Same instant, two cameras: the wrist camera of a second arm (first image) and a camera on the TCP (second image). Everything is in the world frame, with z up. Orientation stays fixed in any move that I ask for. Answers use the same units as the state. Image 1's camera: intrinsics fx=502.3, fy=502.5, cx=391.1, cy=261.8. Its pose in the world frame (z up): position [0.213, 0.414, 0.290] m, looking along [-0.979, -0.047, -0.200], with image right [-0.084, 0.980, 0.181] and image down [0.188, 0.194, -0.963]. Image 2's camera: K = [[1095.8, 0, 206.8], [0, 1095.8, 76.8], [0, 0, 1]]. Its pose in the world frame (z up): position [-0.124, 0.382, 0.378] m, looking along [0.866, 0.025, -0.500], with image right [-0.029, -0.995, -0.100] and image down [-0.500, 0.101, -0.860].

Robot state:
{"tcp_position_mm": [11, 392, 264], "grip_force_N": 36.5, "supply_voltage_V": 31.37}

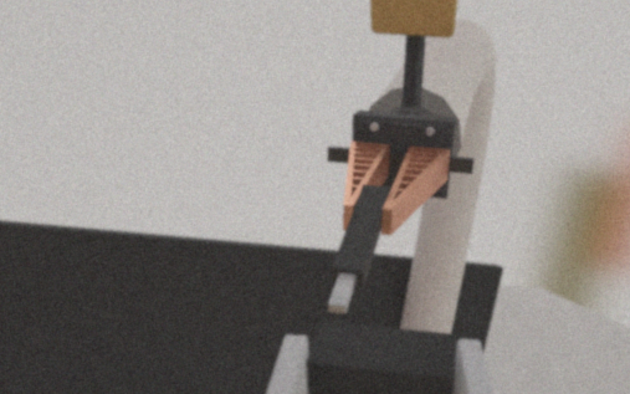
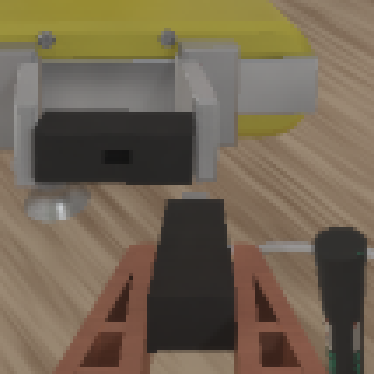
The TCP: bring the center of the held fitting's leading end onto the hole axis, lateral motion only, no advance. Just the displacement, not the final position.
[1, 17, 5]
